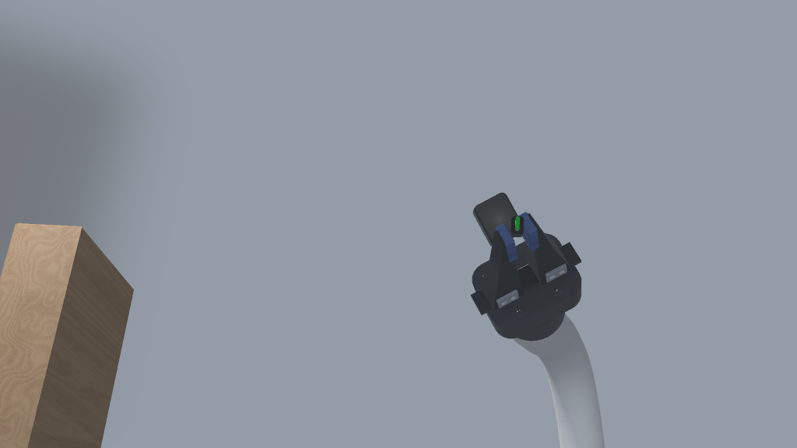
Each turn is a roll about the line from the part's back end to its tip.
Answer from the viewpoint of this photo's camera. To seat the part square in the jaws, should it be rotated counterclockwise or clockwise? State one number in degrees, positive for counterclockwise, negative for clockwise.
29.6
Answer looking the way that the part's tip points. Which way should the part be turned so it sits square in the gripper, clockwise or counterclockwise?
Clockwise
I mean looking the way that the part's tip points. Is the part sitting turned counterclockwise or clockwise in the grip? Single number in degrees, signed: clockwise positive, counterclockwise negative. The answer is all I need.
-29.6
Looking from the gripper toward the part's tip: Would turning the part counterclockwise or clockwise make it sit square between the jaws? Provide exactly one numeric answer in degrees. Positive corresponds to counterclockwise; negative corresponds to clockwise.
-29.6
